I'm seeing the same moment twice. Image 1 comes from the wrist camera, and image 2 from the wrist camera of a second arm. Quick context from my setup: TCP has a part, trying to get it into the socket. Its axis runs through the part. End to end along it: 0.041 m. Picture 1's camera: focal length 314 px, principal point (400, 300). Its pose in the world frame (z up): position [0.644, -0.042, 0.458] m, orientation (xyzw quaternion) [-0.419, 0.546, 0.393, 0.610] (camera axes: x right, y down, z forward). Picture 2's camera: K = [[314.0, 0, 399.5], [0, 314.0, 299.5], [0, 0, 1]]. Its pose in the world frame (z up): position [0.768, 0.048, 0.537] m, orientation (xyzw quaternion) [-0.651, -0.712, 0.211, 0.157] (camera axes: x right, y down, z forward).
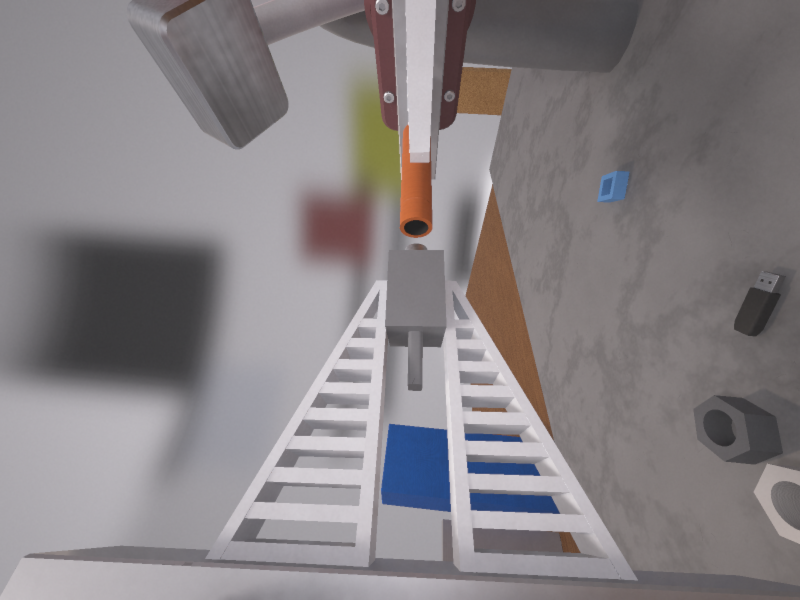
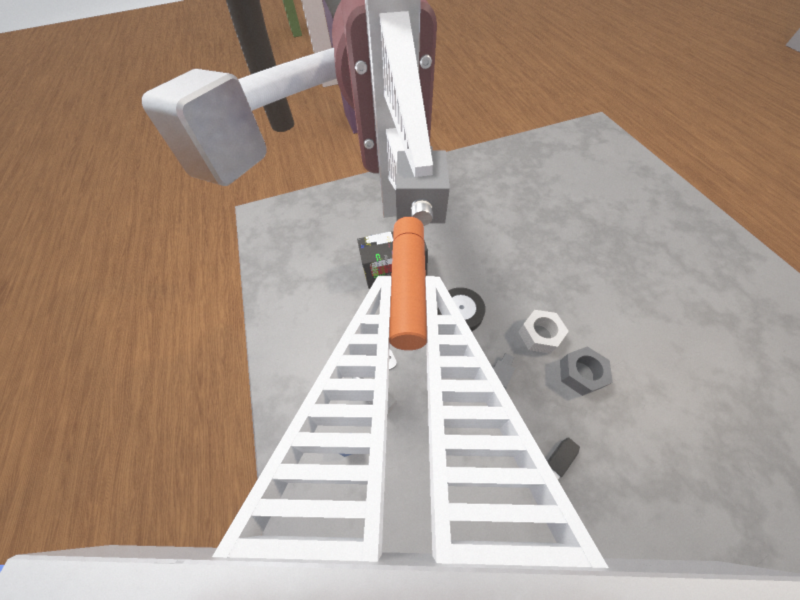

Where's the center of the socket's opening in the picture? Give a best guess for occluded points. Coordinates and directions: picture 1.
(416, 227)
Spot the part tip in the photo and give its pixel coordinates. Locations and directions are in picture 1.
(416, 249)
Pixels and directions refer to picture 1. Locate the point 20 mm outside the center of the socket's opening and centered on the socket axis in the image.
(415, 286)
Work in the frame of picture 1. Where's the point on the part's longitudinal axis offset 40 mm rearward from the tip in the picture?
(415, 381)
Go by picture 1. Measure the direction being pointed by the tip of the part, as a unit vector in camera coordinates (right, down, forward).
[0.03, -0.91, 0.42]
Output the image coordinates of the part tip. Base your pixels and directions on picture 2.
(422, 218)
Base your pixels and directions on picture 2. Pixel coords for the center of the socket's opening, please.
(408, 228)
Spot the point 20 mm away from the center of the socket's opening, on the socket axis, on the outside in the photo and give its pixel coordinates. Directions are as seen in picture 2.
(408, 190)
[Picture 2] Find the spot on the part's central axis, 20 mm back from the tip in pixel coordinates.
(421, 182)
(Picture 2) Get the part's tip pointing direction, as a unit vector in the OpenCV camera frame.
[-0.02, 0.83, -0.56]
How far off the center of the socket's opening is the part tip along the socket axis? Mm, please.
4.9 mm
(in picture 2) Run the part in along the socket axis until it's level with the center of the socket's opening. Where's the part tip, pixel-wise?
(422, 228)
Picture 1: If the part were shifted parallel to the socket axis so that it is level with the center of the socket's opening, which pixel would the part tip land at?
(416, 236)
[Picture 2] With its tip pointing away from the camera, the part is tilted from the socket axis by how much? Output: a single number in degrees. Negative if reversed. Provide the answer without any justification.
0.1
